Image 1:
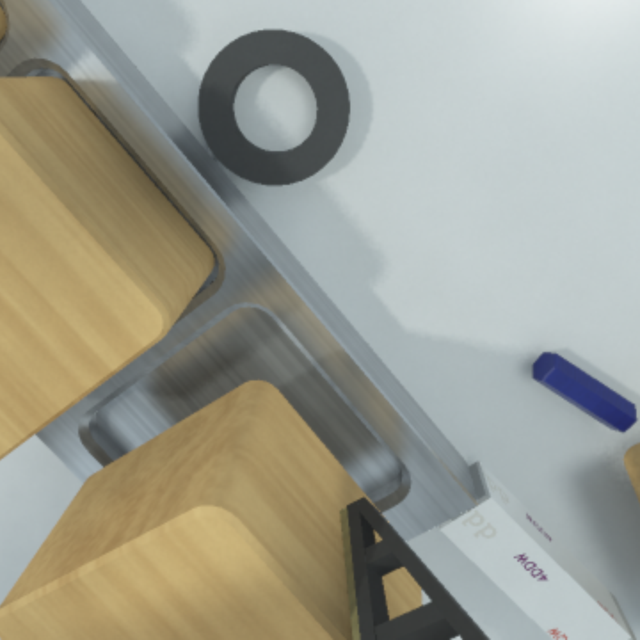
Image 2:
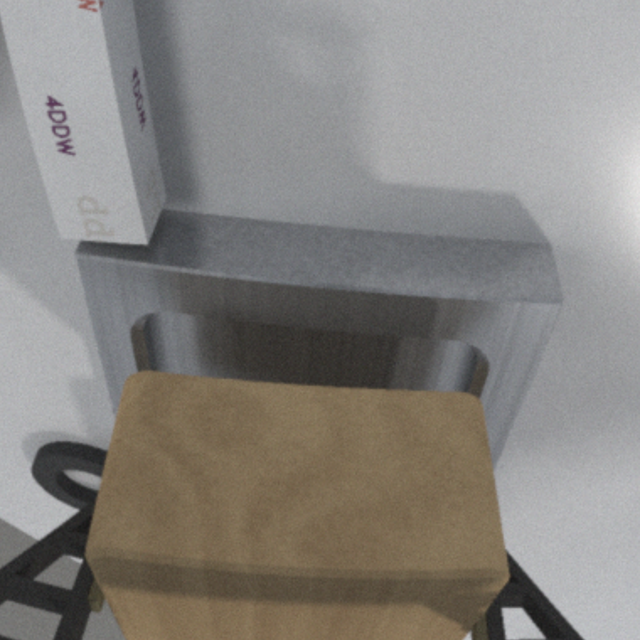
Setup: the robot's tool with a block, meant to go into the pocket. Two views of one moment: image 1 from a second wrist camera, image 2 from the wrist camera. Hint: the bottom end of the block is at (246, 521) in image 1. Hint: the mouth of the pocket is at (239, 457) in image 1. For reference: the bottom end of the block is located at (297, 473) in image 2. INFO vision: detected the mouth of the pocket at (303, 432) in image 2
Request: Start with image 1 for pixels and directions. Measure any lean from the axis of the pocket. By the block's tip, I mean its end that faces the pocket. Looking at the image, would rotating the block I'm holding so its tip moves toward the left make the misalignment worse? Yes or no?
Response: No
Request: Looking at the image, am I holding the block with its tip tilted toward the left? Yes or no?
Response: No
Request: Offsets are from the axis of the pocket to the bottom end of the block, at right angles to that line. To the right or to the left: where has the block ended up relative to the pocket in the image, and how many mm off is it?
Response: To the right, 6 mm
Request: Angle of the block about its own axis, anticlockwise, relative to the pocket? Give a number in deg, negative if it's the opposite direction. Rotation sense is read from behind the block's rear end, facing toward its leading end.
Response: -2
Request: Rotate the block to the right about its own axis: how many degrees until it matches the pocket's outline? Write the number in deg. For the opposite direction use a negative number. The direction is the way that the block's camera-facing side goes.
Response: -2
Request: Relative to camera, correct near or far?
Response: Near
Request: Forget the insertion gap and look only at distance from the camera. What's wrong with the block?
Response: Too far from the camera.
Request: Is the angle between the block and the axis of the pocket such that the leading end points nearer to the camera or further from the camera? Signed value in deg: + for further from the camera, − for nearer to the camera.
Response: -3
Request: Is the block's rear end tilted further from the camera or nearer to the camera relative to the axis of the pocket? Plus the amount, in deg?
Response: further, 3°
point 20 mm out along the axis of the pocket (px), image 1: (219, 522)
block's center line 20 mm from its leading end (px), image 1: (220, 609)
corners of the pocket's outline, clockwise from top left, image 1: (75, 429), (252, 299), (414, 487), (228, 588)
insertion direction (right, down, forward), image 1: [0.12, -0.26, 0.96]
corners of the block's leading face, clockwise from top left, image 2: (128, 367), (481, 391), (421, 539), (160, 523)
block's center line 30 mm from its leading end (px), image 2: (291, 620)
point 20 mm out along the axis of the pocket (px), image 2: (294, 516)
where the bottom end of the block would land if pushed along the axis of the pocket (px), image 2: (303, 414)
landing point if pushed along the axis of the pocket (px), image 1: (257, 475)
